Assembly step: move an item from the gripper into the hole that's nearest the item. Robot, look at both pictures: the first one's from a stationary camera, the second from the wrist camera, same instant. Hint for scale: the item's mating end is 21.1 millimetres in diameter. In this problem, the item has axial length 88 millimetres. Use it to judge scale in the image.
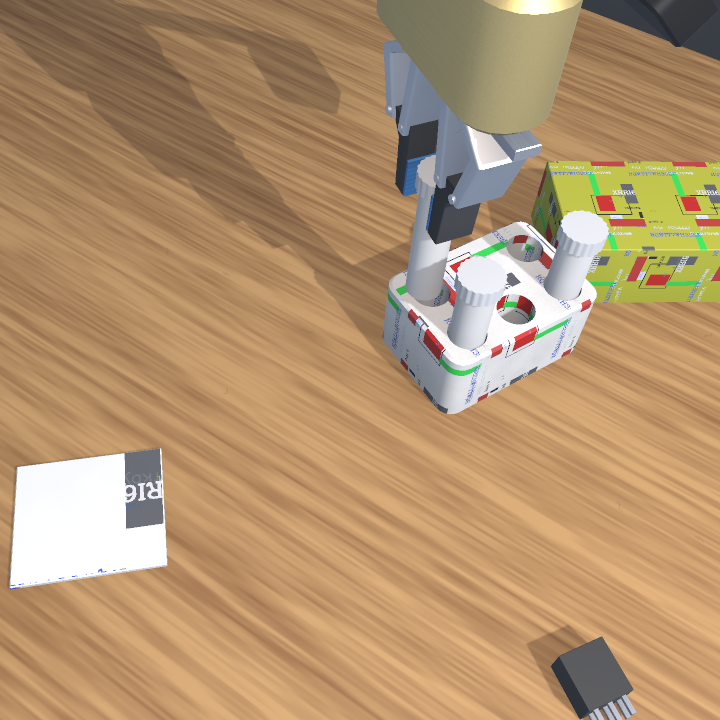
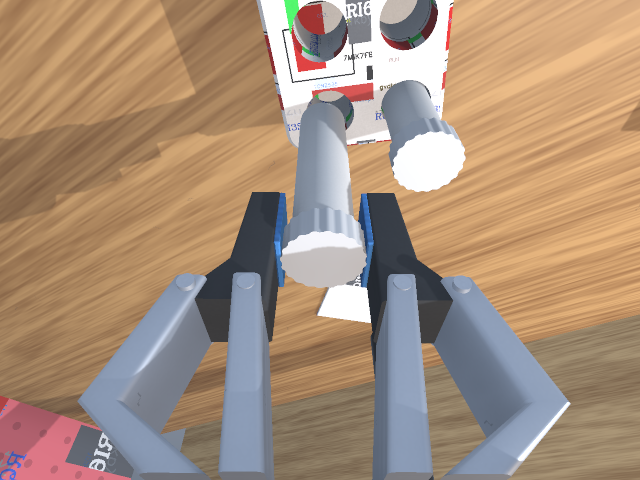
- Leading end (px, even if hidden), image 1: [423, 287]
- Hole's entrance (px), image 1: [431, 291]
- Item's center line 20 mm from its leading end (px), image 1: [427, 264]
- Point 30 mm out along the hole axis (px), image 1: [437, 256]
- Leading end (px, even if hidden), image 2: [322, 122]
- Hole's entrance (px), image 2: [329, 114]
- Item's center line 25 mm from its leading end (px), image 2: [322, 150]
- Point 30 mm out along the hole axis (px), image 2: [331, 148]
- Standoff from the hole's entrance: 1.3 mm
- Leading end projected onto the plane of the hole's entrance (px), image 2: [322, 121]
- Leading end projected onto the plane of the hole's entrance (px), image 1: [422, 289]
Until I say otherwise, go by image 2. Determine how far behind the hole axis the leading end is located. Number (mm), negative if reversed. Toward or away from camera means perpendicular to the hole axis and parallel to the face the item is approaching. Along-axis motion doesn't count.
+3.5
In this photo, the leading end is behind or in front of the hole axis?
Behind
